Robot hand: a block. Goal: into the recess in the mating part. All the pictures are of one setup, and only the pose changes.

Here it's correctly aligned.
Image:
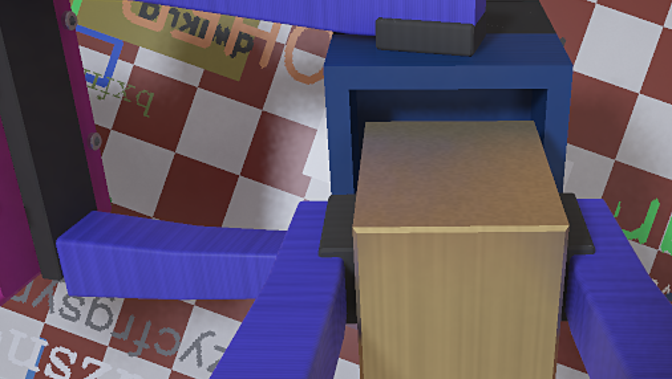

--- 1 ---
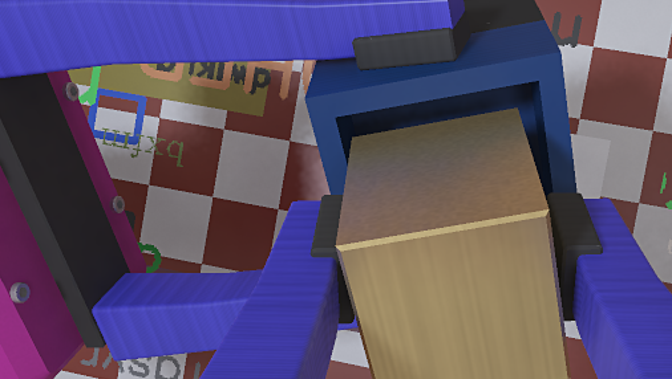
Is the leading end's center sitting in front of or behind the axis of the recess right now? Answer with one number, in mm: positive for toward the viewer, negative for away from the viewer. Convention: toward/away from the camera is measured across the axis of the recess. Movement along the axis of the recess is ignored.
-0.9

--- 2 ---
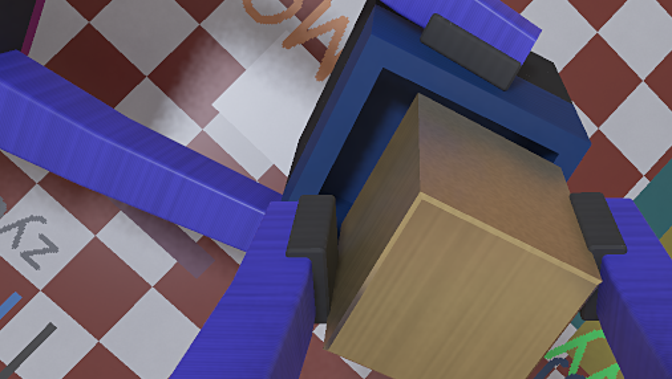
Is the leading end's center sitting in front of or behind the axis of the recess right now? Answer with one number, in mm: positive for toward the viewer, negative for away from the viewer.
0.6
